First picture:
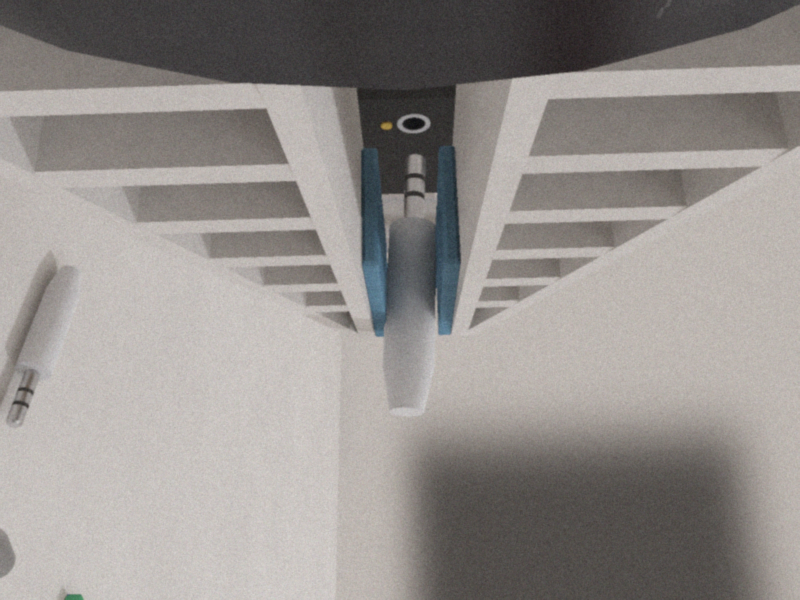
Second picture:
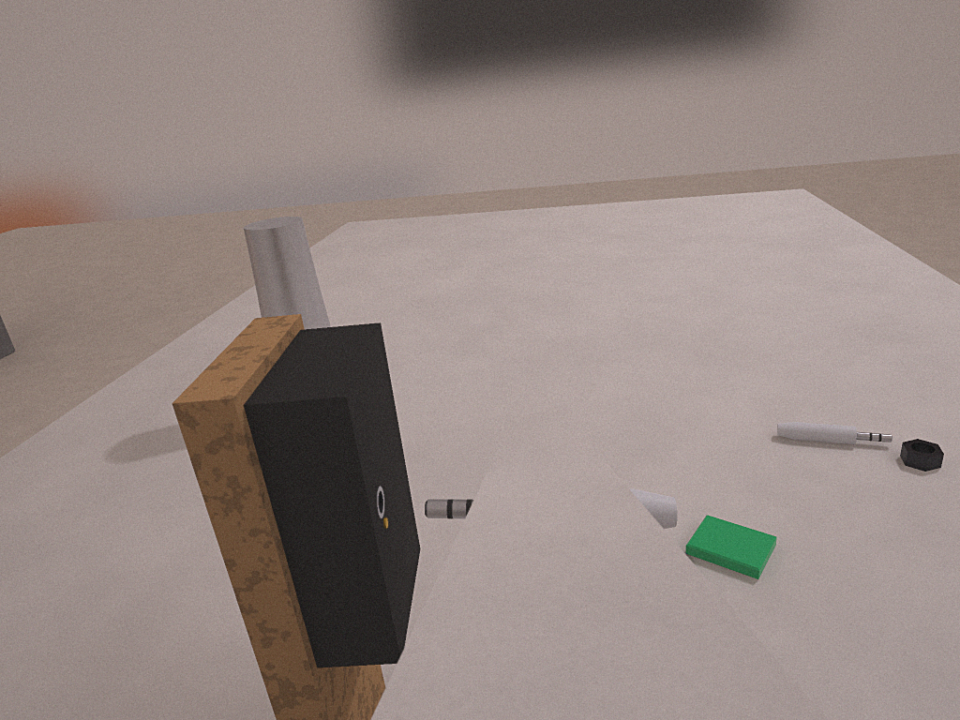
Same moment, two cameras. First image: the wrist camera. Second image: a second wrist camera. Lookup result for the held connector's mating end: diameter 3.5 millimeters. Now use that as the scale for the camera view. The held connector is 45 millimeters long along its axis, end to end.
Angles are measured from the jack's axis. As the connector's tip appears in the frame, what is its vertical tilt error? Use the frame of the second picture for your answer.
Tip tilted up
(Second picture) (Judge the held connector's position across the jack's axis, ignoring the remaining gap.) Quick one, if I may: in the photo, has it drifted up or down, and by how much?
Down, 2 mm
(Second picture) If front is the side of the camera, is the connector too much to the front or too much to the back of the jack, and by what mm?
Too much to the front, 3 mm.
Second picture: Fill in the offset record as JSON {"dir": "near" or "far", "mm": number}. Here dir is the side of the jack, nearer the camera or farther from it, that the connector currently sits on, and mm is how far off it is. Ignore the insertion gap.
{"dir": "near", "mm": 3}
